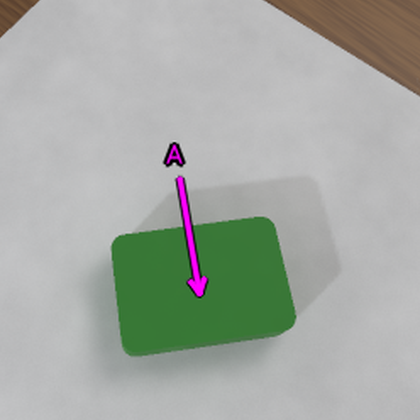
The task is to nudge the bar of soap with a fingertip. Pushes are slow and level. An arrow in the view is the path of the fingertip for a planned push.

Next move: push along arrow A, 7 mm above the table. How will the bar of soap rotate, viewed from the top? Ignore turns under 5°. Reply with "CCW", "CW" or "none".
none
